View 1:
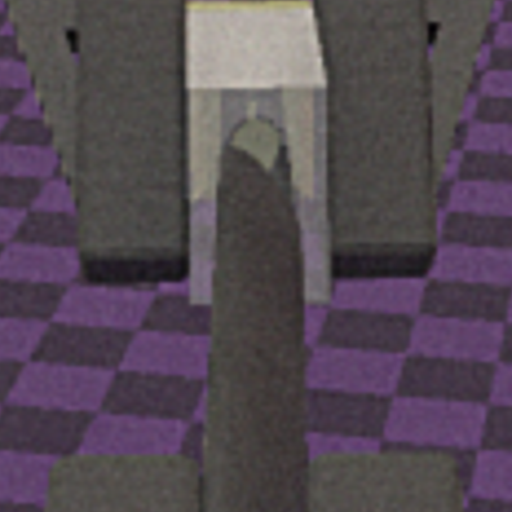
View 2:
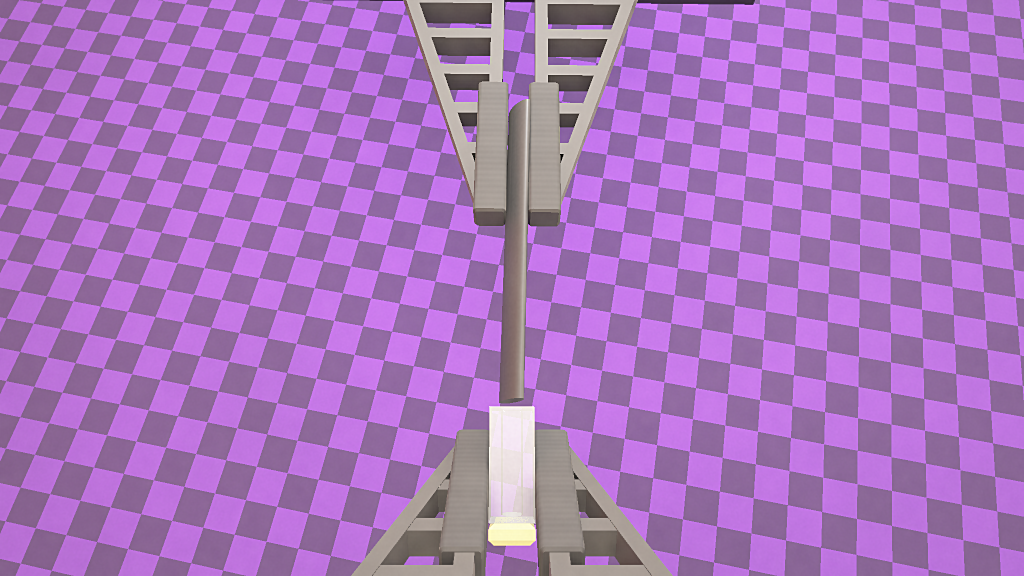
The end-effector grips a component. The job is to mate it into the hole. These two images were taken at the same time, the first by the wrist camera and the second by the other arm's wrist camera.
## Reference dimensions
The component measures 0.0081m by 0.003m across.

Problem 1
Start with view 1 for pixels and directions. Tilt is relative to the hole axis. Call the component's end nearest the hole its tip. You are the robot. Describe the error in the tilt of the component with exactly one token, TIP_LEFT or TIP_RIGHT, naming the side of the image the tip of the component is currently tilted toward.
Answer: TIP_RIGHT

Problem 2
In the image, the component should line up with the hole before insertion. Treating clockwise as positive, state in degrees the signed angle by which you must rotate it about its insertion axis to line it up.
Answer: +31.2°

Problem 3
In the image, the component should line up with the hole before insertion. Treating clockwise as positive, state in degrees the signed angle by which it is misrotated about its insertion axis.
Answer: -31.2°

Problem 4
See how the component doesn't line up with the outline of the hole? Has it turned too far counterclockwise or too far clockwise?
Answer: counterclockwise

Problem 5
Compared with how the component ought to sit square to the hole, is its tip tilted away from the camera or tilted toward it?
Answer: Toward it

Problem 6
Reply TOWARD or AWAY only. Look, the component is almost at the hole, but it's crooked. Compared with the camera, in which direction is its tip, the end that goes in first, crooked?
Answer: TOWARD

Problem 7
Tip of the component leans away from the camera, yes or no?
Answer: No

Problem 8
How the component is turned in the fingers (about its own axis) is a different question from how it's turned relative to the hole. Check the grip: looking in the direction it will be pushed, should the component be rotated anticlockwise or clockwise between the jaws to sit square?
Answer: It should be rotated clockwise between the jaws.

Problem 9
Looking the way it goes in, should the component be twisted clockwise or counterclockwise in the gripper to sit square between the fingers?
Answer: It should be twisted clockwise in the gripper.

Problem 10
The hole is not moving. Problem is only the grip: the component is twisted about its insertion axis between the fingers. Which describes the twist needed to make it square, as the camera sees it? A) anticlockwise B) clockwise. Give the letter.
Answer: B
